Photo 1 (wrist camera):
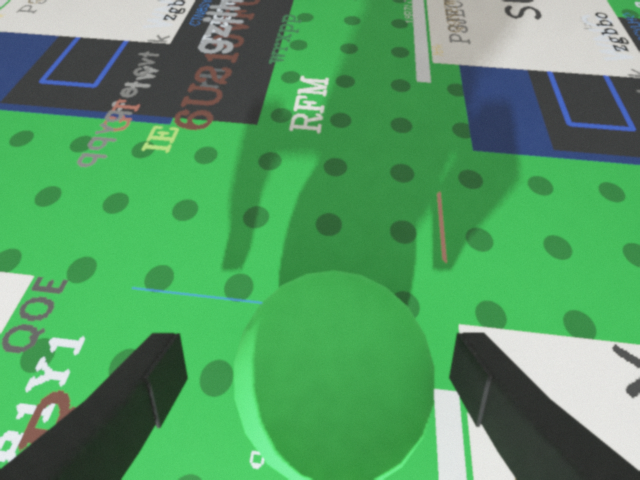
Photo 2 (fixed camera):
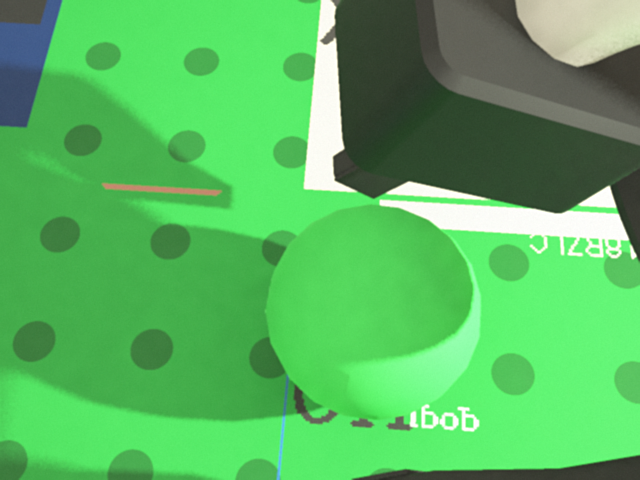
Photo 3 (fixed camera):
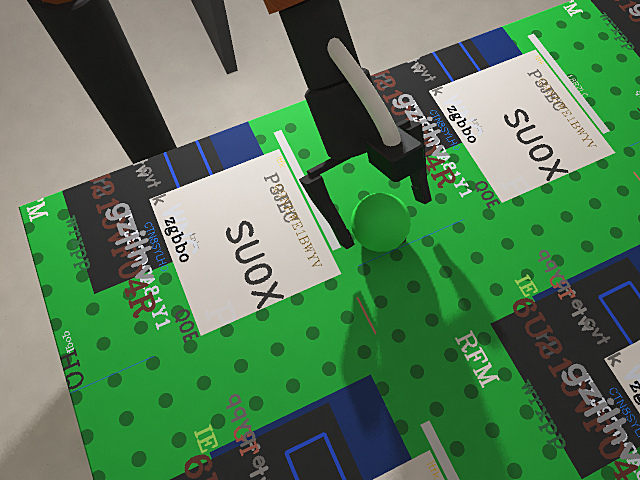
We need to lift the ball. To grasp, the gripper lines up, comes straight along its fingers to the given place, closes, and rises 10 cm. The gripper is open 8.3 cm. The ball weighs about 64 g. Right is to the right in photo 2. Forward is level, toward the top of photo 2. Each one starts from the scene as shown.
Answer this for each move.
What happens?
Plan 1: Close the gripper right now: It's held firmly, and lifts cleanly.
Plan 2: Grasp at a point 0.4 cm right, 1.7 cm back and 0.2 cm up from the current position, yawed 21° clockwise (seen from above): A finger hits the ball on the way in.
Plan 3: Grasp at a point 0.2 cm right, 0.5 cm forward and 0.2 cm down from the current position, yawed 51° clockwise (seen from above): It's held firmly, and lifts cleanly.
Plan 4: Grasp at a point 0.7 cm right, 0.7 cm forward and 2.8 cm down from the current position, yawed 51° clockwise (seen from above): A finger hits the table on the way in.
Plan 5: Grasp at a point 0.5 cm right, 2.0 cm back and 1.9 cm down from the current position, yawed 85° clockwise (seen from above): A finger catches its edge, and pushes it aside.
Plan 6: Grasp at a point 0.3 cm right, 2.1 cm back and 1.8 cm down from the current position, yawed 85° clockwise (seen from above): It slips out as the fingers close.
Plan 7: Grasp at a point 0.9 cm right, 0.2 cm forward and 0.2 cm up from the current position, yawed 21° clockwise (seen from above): It's held firmly, and lifts cleanly.
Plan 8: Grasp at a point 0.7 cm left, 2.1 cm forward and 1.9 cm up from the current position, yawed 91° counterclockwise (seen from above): It slips out as the fingers close.
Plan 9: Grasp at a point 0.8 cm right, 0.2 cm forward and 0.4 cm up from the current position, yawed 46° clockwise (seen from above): It's held firmly, and lifts cleanly.
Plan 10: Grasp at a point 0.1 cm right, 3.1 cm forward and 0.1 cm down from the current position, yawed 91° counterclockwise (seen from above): It slips out as the fingers close.
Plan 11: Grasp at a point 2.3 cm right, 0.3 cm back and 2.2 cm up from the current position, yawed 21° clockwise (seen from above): The fingers miss it, and close on air.
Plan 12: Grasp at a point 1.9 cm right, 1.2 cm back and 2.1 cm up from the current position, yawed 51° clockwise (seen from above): The fingers miss it, and close on air.
